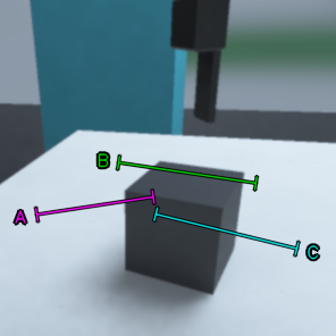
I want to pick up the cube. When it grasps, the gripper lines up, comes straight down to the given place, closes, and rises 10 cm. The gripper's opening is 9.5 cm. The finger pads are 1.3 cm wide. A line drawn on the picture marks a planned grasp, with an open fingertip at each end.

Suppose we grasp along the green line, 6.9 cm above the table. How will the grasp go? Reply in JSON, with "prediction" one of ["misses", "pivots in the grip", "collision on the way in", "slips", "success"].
{"prediction": "misses"}
